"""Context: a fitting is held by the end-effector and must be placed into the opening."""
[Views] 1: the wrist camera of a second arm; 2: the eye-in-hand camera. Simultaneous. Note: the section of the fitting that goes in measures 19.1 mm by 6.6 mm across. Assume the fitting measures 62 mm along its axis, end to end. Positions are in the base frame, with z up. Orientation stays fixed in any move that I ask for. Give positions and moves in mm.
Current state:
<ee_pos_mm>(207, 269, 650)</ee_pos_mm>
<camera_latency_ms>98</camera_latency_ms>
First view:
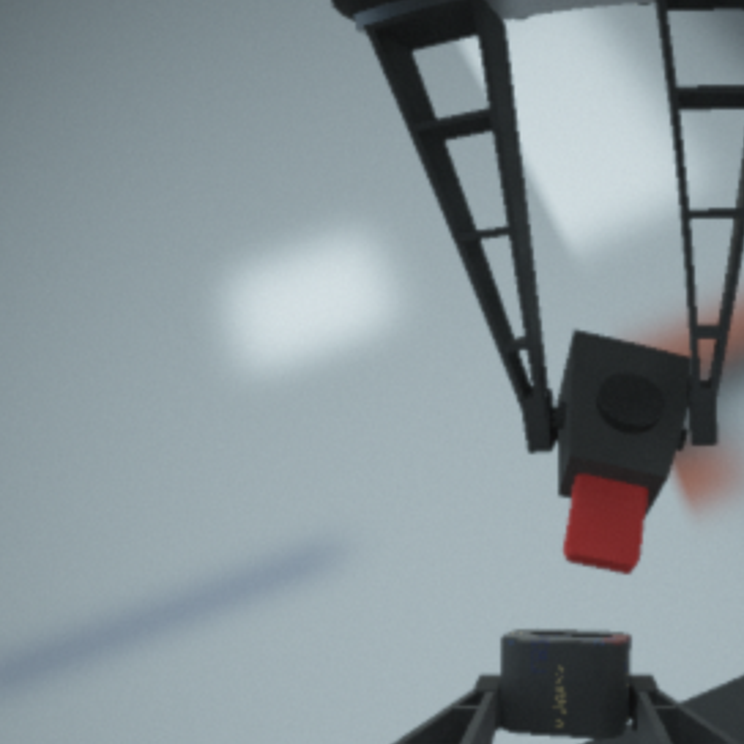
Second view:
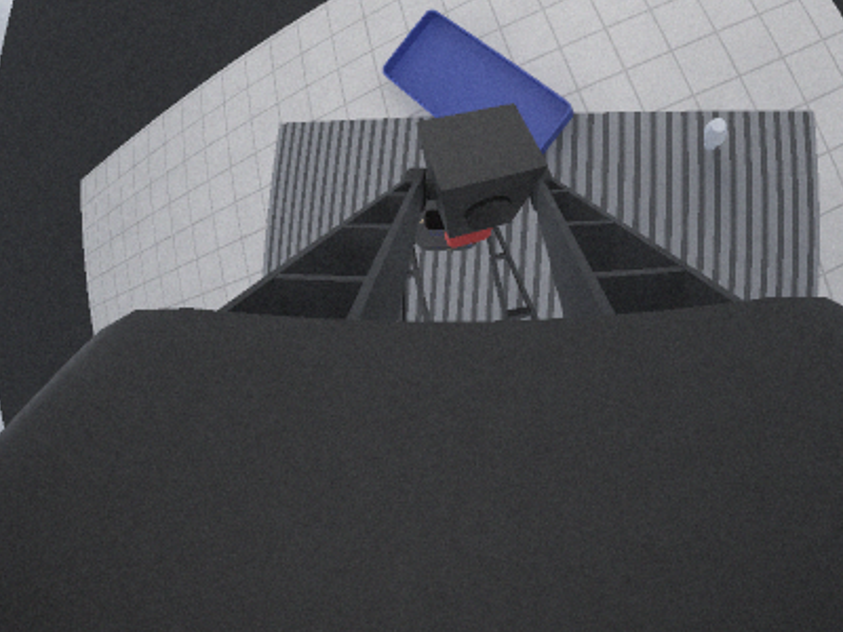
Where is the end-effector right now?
(207, 269, 650)
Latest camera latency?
98 ms
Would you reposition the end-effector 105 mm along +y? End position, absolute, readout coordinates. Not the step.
(207, 374, 650)
